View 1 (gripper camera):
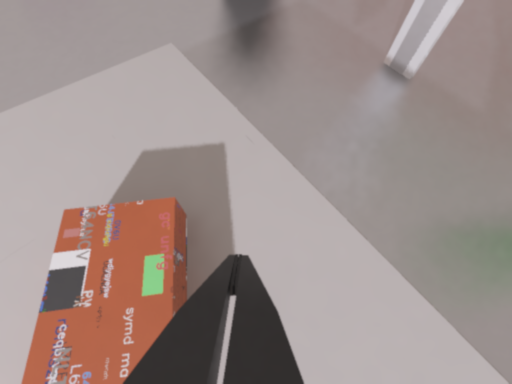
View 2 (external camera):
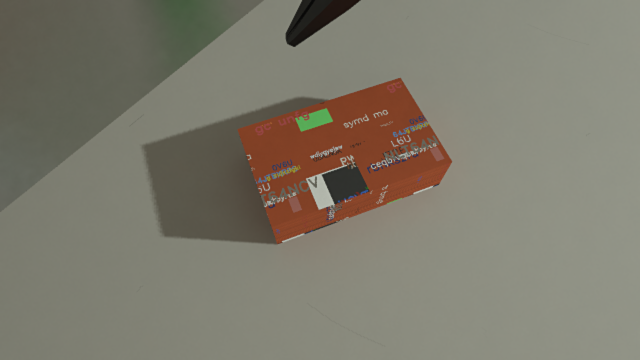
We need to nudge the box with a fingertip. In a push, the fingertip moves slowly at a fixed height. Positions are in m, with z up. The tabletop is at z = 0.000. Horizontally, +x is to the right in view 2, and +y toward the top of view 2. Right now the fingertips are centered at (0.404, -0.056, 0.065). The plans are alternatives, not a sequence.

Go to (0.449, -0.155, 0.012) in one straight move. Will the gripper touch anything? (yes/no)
yes

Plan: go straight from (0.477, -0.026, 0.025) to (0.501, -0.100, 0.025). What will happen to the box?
It slides, and turns clockwise by about 15° (seen from above).

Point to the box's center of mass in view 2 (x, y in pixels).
(341, 157)
